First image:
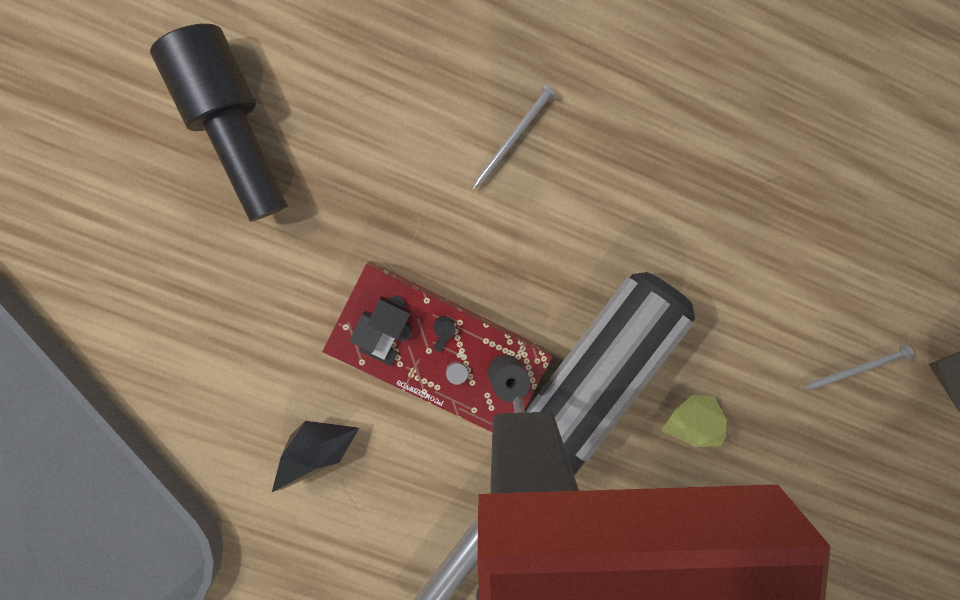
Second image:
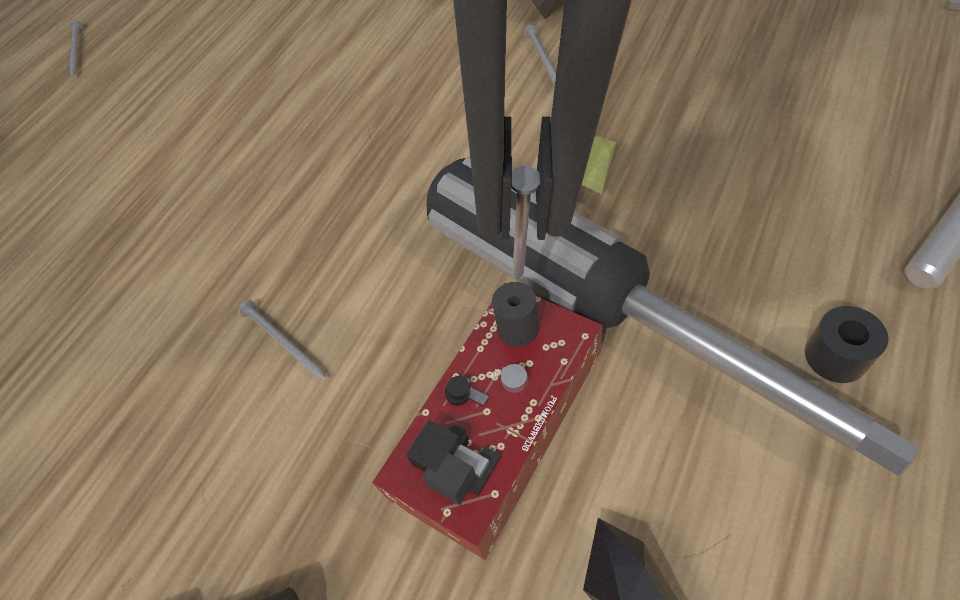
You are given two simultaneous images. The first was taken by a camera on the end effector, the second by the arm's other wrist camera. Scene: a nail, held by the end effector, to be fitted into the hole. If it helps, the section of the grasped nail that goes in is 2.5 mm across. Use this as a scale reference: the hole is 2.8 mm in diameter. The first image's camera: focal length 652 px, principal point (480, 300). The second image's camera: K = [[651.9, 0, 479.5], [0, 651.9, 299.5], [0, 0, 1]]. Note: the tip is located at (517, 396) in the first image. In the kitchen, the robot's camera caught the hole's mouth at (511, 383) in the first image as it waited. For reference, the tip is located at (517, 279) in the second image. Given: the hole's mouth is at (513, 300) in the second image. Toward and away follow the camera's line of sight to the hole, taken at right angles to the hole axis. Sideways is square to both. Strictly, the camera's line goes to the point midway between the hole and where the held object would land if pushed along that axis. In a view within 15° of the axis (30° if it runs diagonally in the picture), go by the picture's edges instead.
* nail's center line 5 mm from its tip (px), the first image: (518, 403)
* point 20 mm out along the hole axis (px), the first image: (522, 403)
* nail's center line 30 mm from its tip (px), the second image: (523, 205)
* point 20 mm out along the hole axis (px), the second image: (506, 251)
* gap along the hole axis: 8.1 mm
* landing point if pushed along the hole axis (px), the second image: (520, 298)
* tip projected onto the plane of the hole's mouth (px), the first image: (513, 388)
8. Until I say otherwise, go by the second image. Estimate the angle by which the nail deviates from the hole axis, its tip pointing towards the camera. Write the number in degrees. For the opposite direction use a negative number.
-6.5
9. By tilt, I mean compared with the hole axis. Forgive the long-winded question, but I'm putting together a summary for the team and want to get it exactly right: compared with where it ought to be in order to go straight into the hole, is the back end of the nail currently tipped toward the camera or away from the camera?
Toward
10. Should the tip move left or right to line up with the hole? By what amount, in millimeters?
left, 1.6 mm
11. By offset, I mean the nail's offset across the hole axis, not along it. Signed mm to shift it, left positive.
1.6 mm
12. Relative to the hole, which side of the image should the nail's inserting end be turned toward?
Right
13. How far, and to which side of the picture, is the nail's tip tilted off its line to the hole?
5.5° to the left
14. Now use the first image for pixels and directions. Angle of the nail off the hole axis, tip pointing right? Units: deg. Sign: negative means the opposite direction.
7.9
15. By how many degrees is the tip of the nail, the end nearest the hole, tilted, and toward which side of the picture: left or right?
7.9° to the right
